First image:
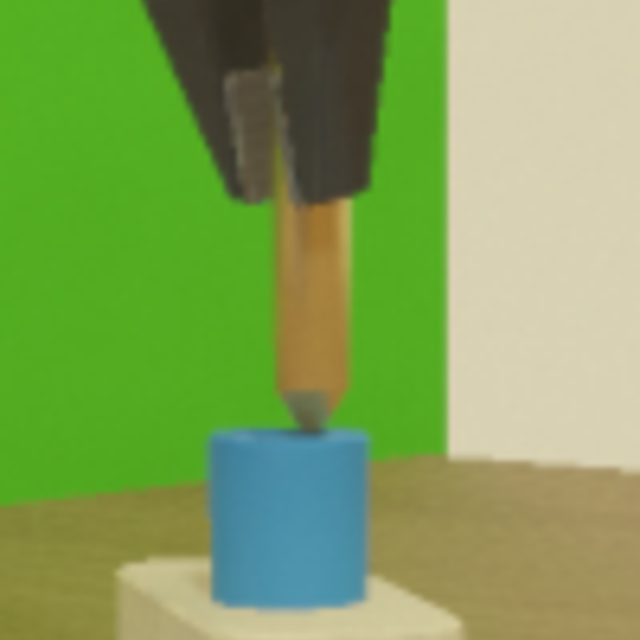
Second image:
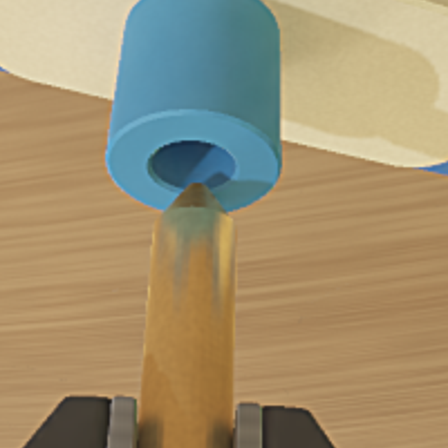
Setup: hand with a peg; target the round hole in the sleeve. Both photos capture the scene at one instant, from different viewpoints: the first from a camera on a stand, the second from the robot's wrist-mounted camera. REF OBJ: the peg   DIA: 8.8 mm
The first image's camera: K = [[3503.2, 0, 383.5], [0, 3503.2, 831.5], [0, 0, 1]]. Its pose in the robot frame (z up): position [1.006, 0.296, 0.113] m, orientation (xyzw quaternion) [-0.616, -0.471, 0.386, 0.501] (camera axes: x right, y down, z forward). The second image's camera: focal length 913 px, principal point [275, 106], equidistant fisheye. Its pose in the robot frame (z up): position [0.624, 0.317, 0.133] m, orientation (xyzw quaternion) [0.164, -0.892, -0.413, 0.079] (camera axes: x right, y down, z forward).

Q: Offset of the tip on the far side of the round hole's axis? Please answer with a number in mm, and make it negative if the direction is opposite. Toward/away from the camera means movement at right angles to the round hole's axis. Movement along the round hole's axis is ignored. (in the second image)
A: 3

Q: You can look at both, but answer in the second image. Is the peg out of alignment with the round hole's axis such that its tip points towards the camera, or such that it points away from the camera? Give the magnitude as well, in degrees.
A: 0°
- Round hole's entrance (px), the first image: [288, 434]
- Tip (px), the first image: [311, 432]
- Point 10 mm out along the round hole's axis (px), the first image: [287, 348]
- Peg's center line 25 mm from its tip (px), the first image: [310, 217]
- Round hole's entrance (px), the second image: [193, 169]
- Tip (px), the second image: [197, 189]
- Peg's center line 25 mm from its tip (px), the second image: [186, 404]
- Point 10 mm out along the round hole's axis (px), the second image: [188, 250]
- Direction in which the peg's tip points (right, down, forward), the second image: [-0.01, -0.76, 0.65]
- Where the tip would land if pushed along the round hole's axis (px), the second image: [197, 188]
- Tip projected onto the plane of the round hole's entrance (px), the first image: [311, 433]
